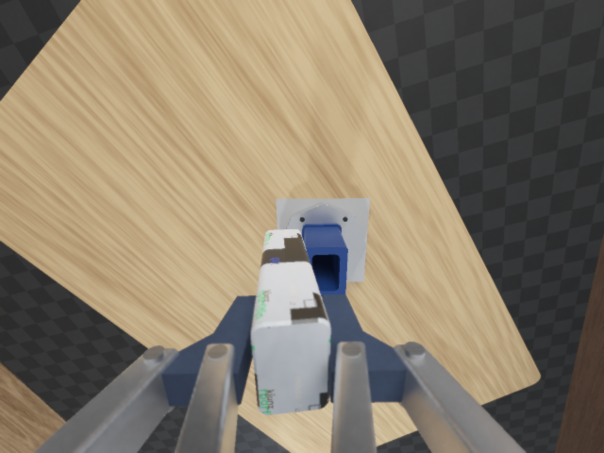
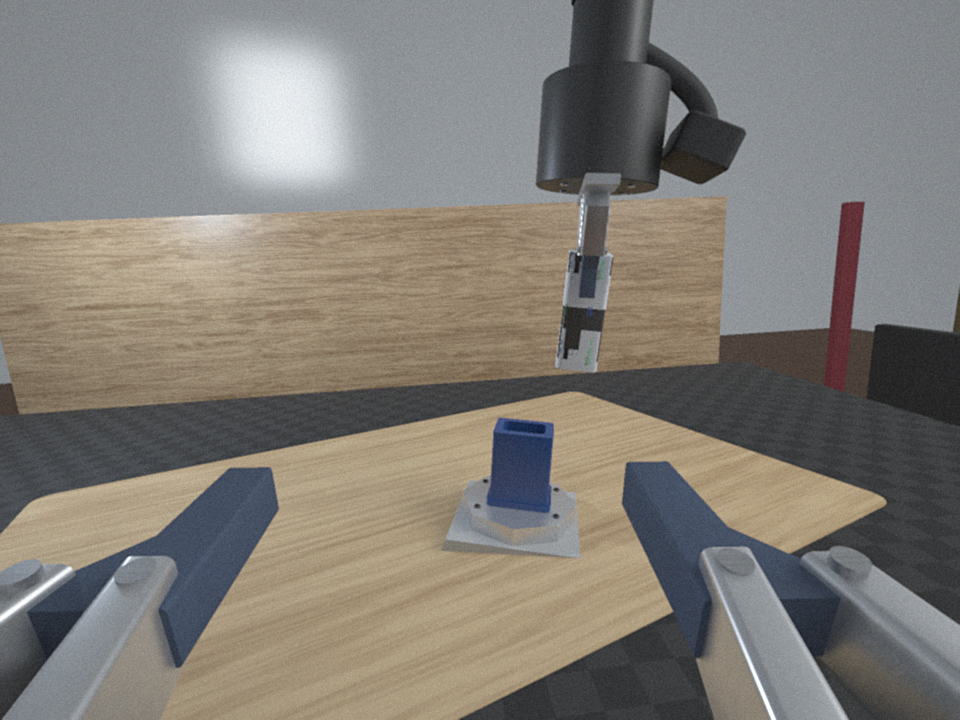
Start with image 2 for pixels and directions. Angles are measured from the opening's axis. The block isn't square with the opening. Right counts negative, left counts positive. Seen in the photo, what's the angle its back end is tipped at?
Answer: -2°

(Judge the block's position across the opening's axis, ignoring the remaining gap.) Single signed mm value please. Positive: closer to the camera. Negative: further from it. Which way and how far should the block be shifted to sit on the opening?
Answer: 26.4

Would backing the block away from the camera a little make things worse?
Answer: Yes

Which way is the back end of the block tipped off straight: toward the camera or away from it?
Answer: The back end is tipped toward the camera.

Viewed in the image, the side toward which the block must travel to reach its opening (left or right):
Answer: Left

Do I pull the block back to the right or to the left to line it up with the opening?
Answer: left
